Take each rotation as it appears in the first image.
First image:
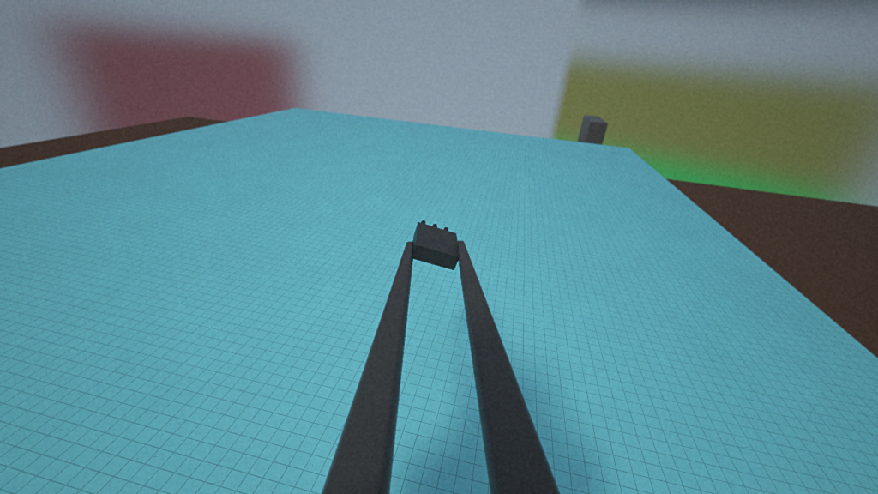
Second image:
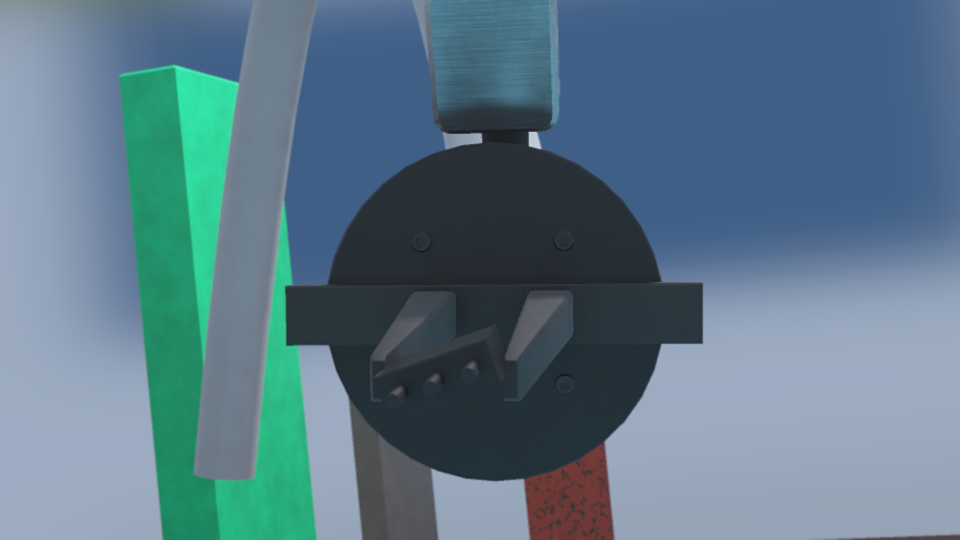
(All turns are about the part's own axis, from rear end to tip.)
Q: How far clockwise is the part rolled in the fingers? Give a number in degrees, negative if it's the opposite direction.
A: +19
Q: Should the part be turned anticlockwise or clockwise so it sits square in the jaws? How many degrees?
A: Anticlockwise, 19°
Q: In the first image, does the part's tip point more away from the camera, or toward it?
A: Away
